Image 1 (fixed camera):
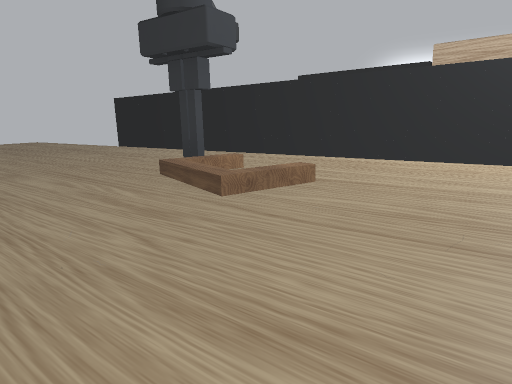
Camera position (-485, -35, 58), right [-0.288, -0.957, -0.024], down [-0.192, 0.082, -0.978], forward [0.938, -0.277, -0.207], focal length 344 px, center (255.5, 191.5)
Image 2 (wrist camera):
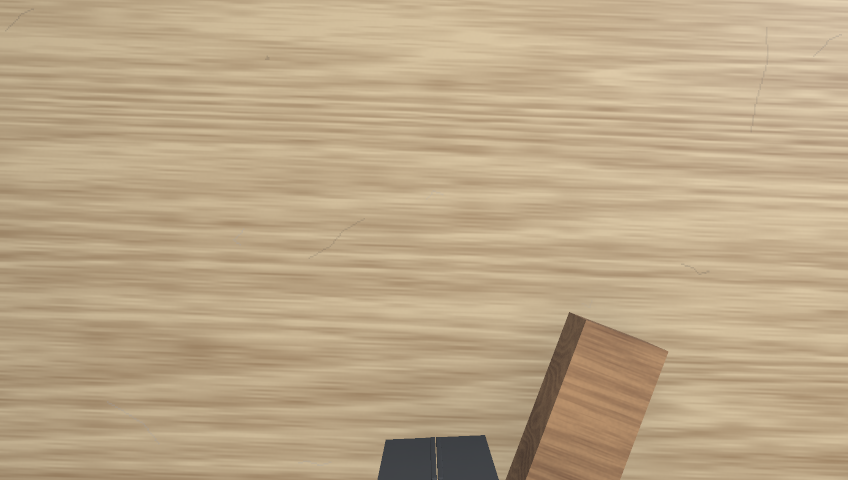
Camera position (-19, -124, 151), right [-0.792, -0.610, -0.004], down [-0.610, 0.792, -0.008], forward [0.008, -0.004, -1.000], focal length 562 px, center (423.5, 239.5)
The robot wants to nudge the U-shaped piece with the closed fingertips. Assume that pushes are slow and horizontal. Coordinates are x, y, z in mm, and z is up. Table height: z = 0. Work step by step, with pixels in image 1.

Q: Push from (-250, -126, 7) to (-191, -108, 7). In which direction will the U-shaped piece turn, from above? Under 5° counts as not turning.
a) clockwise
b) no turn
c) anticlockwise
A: Center of mass: (218, 170)
Path: (284, 187) to (241, 177)
The line of the push goes through the center of mass.
That leaves almost no lever to turn it.
Answer: b
